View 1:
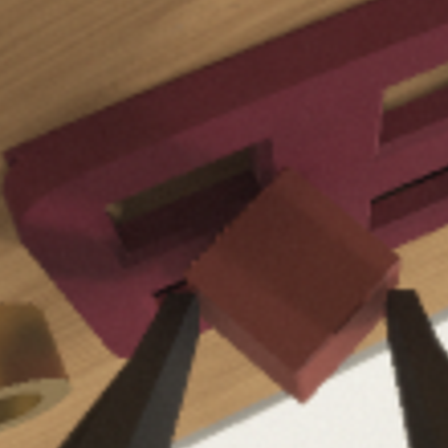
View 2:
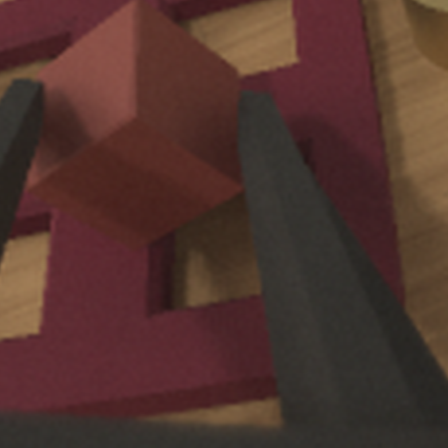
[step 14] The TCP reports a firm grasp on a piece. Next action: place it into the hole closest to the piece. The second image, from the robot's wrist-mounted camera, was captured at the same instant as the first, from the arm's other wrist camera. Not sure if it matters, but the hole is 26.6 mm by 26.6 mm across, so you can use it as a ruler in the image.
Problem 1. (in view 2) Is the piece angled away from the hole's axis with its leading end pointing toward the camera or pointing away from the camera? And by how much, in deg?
toward, 8 degrees
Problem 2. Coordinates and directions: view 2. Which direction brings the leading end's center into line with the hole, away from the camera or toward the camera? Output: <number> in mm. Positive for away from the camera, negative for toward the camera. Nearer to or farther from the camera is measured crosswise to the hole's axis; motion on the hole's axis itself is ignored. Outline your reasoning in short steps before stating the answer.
View 2: leading end at [189, 162], hole at [231, 225]
View 1: leading end at [240, 243], hole at [191, 208]
Let g be the gap along the axis, d the offset away from view 2's camera, and s the offset to the right in view 2
s ≈ -1.1 mm
In view 2 it looks 13.2 mm out along the axis: 0.64 g + 0.77 d = 13.2
In view 1 it looks 9.2 mm out along the axis: 0.93 g + 0.34 d + 0.12 s = 9.2
Solving: g = 5.4 mm, d = 12.6 mm
Answer: -12.6
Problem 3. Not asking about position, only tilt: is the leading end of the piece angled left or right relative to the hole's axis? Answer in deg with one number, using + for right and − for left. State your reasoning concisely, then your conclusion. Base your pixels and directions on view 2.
Leading end at [189, 162]
20 mm back along its center line: [105, 107]
If it were straight, that would be at [147, 86]
The difference has a component of 47.5 px left
At about 6.16 px/mm, that's 47.5 / 6.16 = 7.7 mm
Its rear end leans asin(7.7 / 20) = 23° that way, so its leading end points right
Answer: 23
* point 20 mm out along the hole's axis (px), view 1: [238, 313]
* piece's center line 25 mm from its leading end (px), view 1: [348, 335]
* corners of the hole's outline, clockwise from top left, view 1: [104, 212], [260, 145], [268, 204], [131, 262]
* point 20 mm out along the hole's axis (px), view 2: [192, 153]
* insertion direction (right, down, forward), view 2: [0.41, 0.60, 0.68]
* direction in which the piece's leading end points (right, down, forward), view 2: [0.75, 0.44, 0.50]
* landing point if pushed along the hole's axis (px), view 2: [200, 180]
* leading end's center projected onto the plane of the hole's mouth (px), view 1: [228, 216]
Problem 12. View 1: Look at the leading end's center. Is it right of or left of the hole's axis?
right
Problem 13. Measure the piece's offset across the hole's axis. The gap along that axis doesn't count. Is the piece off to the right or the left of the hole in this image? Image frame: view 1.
The right
